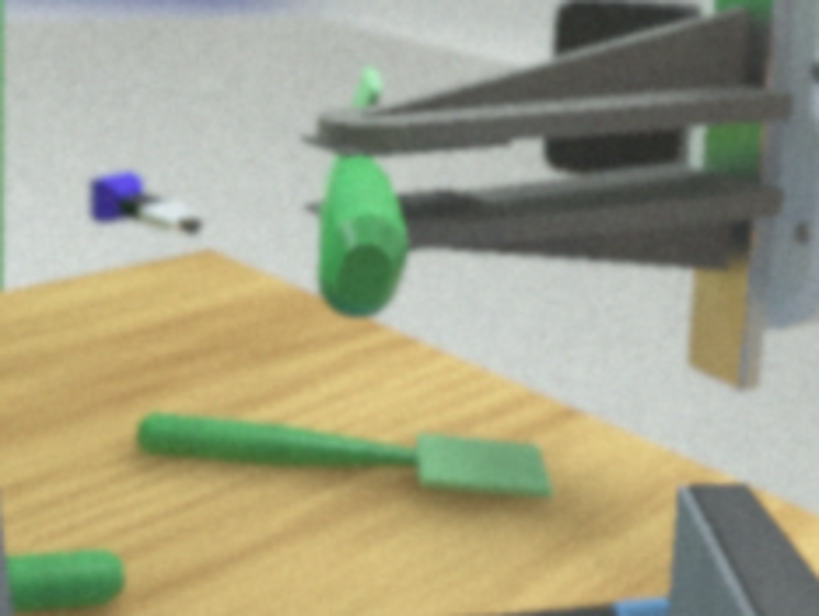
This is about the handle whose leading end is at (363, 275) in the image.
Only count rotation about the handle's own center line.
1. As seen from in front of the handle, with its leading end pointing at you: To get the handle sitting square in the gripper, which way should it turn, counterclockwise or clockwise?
counterclockwise
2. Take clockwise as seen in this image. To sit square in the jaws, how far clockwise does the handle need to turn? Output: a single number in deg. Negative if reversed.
-20
